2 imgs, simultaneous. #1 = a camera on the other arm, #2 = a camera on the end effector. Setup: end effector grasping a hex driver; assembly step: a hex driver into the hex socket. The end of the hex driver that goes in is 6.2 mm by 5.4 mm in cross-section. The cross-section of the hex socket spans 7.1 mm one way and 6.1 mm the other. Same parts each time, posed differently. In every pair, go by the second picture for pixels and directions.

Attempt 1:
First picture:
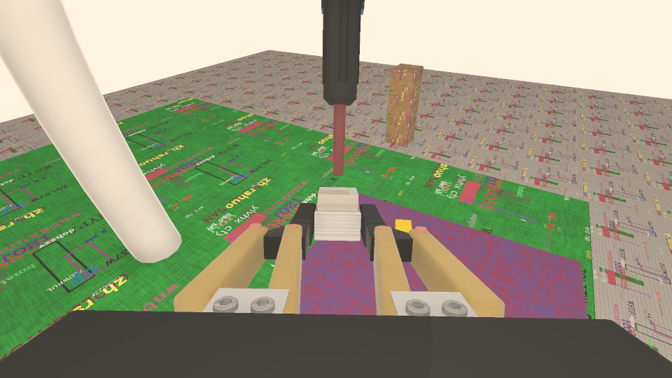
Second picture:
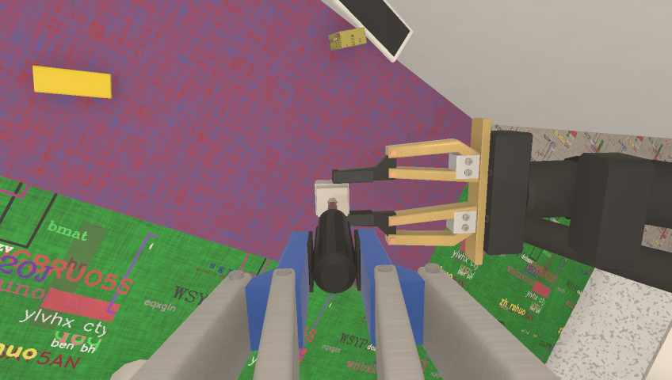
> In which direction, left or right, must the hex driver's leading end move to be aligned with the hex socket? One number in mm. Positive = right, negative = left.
0.0
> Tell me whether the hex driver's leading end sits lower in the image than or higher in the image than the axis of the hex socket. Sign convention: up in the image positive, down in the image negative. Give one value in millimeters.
0.0
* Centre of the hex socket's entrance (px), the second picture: (332, 202)
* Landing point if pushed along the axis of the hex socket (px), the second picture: (332, 202)
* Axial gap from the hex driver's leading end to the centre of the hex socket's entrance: 8.3 mm

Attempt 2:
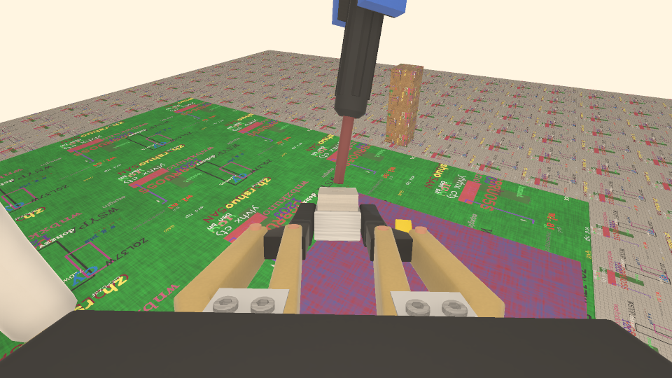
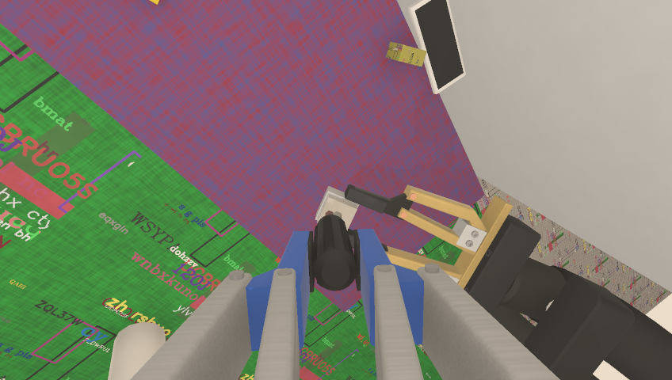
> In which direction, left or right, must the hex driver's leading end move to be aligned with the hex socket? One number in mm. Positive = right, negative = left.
5.3
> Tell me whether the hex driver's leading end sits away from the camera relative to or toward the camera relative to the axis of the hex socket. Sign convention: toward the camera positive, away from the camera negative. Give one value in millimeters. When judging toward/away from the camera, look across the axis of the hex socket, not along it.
2.1
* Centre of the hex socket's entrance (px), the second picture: (337, 216)
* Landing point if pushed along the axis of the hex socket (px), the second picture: (329, 213)
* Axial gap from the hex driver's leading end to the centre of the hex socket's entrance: 3.1 mm

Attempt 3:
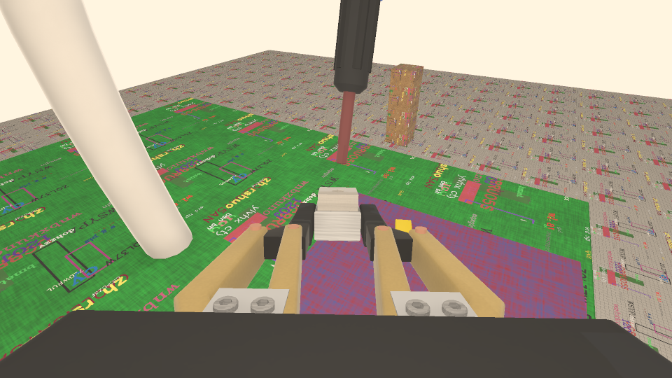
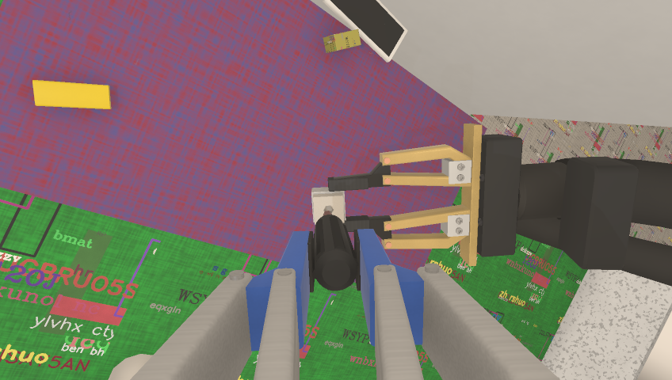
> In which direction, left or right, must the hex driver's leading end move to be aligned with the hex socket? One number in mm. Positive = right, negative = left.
0.9
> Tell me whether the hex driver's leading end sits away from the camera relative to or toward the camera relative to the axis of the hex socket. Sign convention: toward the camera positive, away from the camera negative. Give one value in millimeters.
1.3
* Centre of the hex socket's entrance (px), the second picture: (328, 210)
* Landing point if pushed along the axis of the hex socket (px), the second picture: (327, 208)
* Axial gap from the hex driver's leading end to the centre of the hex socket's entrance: 14.7 mm

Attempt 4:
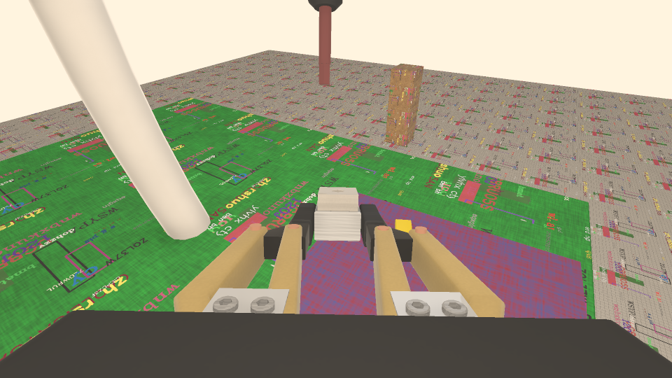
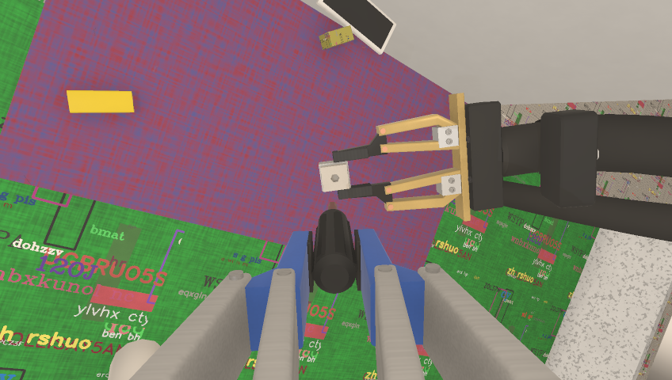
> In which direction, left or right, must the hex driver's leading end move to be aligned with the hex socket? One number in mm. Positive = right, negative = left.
2.6
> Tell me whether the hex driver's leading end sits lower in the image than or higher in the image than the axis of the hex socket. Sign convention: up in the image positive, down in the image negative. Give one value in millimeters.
-8.5
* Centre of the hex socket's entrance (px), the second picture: (335, 178)
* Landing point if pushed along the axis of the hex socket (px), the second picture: (331, 188)
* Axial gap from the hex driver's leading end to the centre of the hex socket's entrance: 54.8 mm
